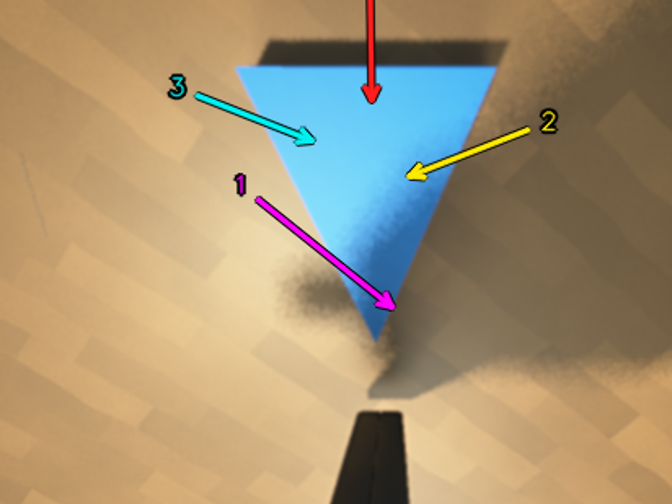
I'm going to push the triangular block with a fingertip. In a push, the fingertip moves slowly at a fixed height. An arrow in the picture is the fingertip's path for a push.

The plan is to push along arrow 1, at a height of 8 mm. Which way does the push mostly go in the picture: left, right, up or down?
right

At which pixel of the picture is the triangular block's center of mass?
[372, 168]

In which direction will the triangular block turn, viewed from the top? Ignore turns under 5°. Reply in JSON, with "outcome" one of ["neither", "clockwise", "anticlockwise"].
{"outcome": "anticlockwise"}
